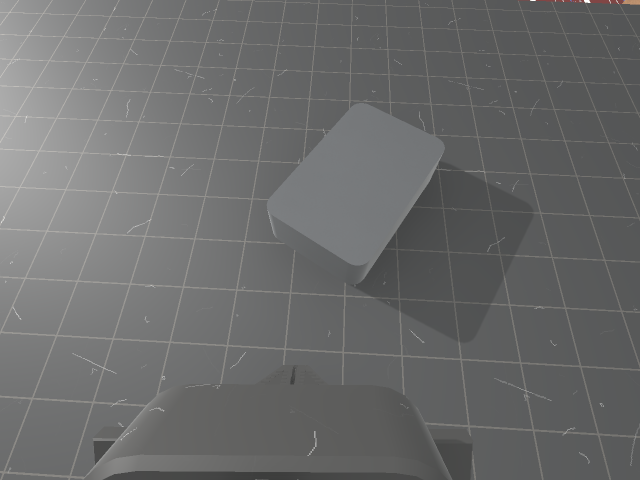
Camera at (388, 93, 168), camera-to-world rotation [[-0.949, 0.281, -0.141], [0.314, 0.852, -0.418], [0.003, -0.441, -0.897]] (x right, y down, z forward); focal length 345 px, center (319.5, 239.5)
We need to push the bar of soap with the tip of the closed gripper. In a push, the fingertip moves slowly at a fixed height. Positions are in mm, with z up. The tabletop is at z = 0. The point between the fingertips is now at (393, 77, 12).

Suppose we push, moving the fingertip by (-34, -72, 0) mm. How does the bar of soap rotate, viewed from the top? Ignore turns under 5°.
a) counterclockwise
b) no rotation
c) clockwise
c
